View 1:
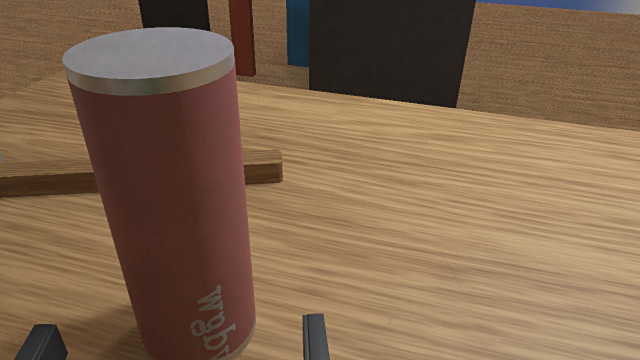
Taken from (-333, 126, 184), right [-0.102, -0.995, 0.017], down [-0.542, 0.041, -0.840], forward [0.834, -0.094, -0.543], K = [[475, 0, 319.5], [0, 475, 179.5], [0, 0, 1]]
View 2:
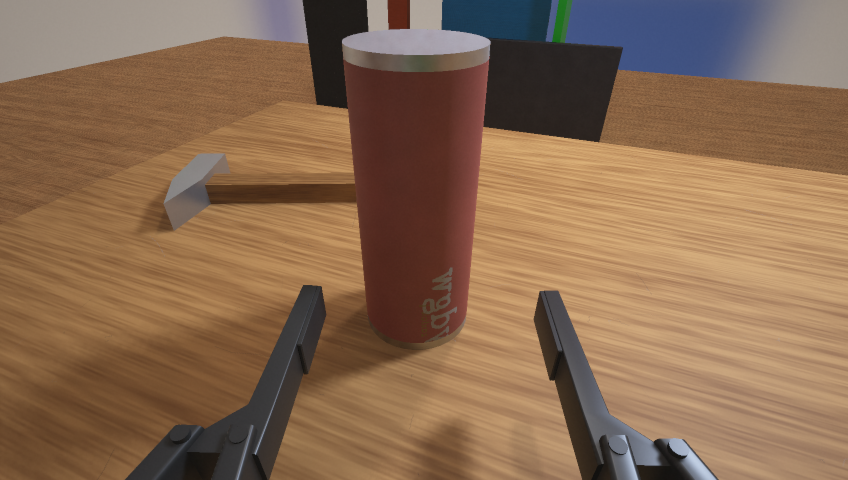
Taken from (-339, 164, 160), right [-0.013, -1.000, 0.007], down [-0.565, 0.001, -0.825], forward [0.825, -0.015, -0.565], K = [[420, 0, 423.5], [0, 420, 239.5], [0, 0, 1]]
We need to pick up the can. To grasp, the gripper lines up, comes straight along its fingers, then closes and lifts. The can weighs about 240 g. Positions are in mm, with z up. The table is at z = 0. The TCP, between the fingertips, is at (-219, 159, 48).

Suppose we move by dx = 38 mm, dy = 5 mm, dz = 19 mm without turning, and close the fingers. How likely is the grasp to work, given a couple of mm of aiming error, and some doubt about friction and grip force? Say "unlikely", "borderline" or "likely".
likely
